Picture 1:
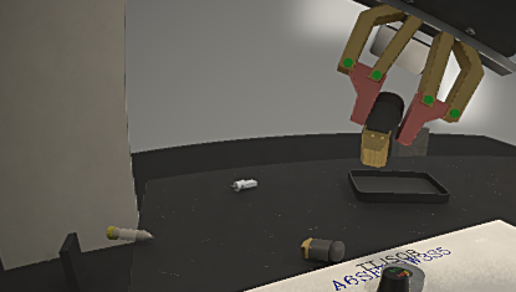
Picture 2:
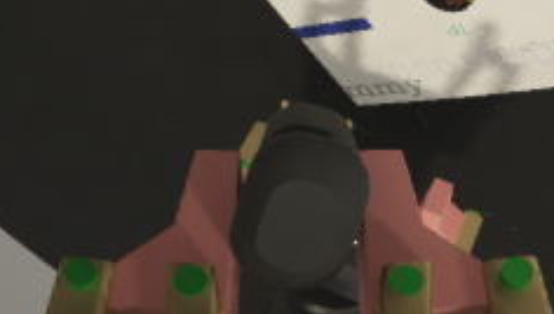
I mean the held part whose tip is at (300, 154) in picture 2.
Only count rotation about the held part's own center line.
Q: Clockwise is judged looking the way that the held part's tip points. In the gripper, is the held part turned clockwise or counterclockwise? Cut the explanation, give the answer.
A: Clockwise
